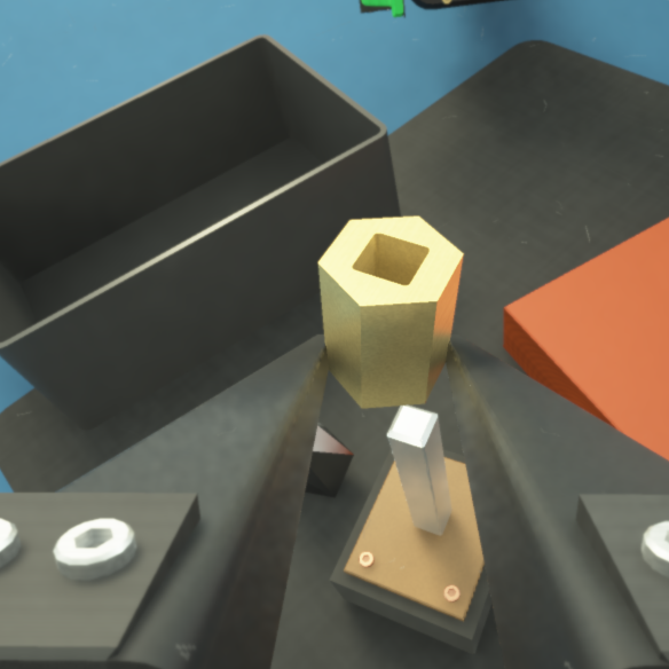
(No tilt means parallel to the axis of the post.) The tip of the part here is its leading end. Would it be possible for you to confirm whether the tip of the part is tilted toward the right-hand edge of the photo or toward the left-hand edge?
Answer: It is tilted toward the left-hand edge.

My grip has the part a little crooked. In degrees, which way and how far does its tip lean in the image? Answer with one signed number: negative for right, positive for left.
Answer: 10°

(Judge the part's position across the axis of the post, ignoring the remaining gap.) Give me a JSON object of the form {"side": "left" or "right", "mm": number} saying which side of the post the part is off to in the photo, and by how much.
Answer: {"side": "left", "mm": 2.3}

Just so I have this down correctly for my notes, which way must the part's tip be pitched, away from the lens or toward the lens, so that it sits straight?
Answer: Away

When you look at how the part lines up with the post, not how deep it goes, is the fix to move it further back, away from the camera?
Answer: Yes
